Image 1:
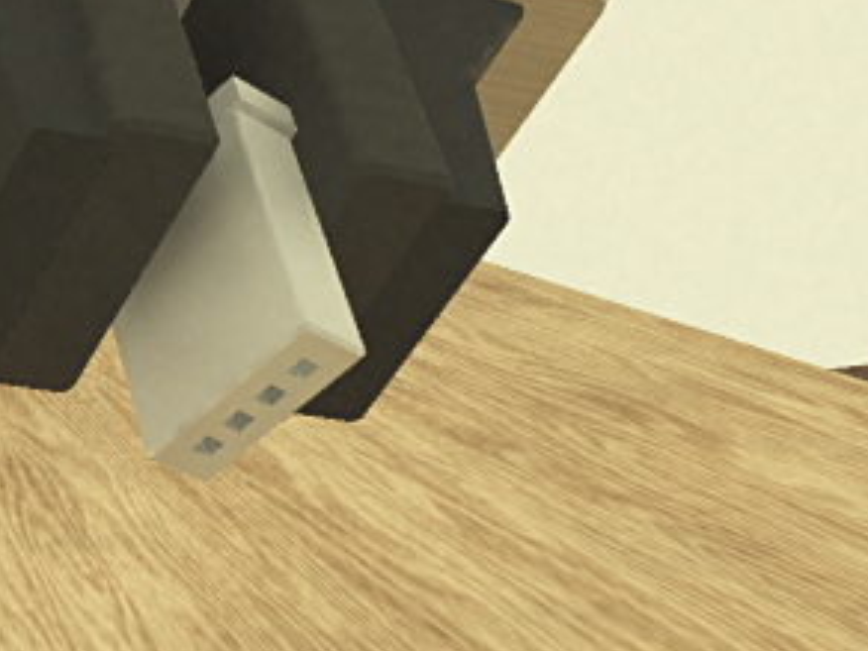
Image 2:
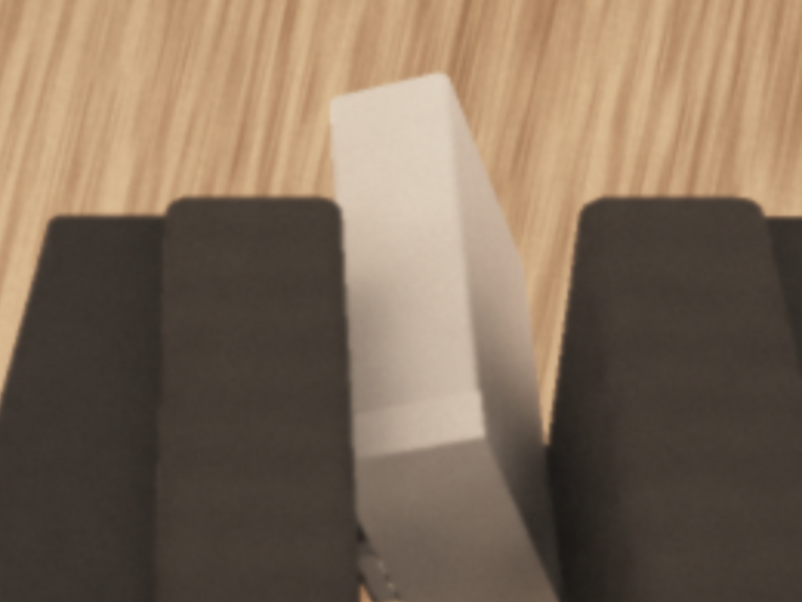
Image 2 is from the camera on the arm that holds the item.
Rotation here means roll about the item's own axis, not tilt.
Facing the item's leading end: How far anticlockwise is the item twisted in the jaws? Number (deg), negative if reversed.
-19
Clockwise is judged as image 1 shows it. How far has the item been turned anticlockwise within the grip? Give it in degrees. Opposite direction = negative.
-19
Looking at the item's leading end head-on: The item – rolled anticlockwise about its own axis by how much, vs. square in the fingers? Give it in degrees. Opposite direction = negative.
-19
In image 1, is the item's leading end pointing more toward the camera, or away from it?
Toward
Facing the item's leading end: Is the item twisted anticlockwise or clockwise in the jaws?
Clockwise
